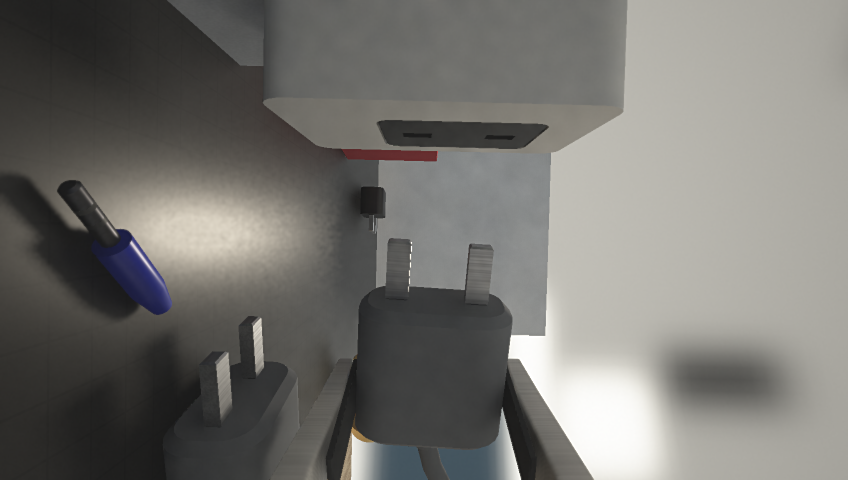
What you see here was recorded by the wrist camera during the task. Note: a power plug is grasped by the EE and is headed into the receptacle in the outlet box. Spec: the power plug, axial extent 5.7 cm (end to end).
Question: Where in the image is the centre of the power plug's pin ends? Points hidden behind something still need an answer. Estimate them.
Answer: (440, 242)

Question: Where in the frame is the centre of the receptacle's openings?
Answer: (458, 136)

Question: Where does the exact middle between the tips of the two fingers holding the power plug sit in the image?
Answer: (429, 375)

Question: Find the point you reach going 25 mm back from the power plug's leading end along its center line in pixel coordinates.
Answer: (434, 327)

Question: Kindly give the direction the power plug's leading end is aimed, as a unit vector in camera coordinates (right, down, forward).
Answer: [0.07, -0.97, -0.25]

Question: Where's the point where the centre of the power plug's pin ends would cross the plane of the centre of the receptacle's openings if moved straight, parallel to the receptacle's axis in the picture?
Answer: (443, 136)

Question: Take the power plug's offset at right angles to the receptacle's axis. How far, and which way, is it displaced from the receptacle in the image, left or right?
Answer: 4 mm left

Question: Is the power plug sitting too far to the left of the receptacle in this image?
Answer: Yes

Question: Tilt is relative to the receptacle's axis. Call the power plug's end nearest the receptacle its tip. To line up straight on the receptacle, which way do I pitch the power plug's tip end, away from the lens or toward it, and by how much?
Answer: Away from the lens, 13°

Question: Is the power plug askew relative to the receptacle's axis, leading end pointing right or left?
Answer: right

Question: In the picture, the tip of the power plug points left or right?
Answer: right

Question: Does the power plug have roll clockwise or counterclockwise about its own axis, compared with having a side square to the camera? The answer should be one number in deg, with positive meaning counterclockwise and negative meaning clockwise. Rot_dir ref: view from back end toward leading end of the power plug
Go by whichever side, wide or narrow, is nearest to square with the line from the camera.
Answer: -3

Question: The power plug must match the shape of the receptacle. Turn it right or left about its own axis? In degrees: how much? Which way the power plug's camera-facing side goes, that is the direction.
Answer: 0°
